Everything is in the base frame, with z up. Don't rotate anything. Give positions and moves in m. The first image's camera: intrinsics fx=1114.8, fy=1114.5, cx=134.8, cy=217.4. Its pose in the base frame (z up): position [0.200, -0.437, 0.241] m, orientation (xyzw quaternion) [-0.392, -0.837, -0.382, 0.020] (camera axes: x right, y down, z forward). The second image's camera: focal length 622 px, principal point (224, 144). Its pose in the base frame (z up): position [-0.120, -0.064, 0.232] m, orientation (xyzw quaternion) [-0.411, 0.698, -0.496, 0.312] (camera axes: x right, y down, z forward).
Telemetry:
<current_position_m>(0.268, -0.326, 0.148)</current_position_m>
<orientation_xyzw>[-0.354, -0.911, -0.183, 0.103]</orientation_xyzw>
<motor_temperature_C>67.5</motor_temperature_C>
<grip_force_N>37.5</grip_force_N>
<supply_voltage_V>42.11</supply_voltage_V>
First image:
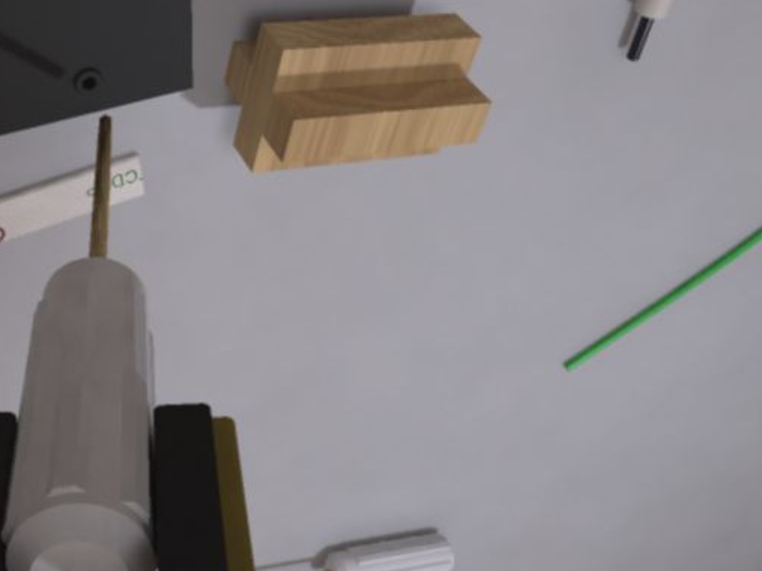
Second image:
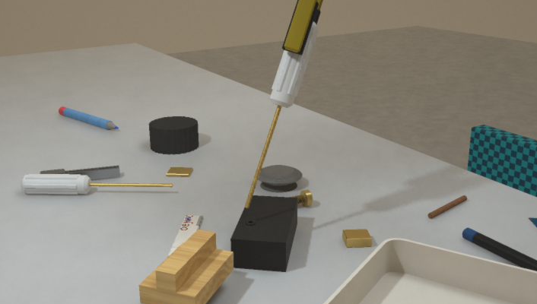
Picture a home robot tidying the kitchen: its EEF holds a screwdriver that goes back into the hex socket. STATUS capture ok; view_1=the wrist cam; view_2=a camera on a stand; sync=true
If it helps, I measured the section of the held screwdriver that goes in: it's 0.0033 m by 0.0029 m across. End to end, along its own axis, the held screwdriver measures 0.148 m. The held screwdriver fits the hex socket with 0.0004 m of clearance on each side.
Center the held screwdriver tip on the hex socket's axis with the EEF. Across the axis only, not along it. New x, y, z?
(0.266, -0.328, 0.148)
